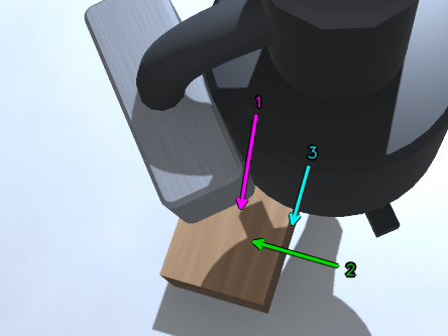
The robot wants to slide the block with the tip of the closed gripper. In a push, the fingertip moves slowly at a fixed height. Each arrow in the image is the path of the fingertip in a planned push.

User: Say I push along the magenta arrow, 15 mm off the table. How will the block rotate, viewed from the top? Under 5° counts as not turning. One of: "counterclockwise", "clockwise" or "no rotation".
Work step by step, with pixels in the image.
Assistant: The push goes from (256, 115) to (240, 207).
In the image, it goes mostly down.
The center of mass is at (234, 237).
The push's line passes through the center of mass.
Pushing down, through the center of mass, slides it with almost no turn.
Answer: no rotation
